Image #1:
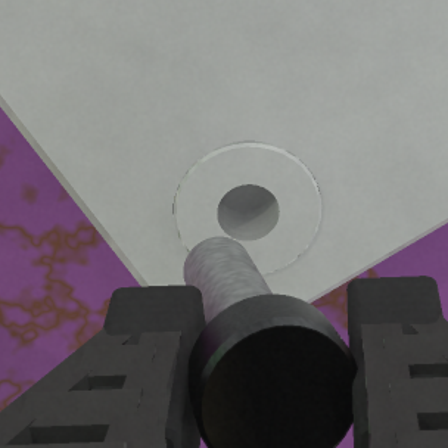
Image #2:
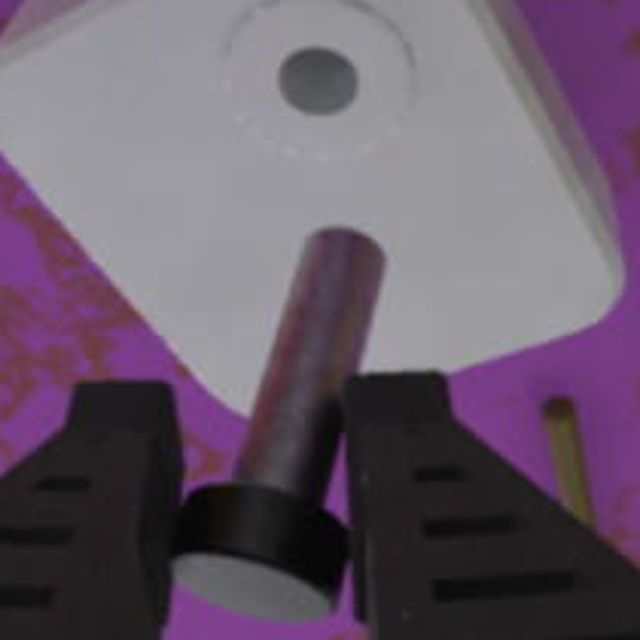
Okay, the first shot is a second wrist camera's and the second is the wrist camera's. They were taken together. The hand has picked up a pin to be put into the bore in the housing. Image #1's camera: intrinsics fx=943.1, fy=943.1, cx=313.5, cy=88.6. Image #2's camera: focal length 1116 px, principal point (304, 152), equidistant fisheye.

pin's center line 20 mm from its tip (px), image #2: (294, 434)
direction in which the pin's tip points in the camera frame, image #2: [0.24, -0.72, 0.65]
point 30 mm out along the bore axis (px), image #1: (263, 335)
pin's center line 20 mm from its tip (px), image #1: (248, 333)
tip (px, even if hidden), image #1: (216, 267)
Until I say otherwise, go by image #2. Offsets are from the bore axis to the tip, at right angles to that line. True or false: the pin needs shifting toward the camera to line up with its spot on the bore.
True
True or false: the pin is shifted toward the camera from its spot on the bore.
False
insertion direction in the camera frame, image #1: [-0.12, -0.32, 0.94]
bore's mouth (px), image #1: (248, 213)
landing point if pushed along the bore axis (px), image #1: (212, 189)
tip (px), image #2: (346, 247)
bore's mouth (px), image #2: (318, 82)
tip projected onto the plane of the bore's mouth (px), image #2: (362, 115)
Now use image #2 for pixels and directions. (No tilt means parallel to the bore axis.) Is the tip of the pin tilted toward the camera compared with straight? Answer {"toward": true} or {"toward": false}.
{"toward": true}
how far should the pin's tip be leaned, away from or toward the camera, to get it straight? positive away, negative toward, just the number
+11°
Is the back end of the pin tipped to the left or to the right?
left
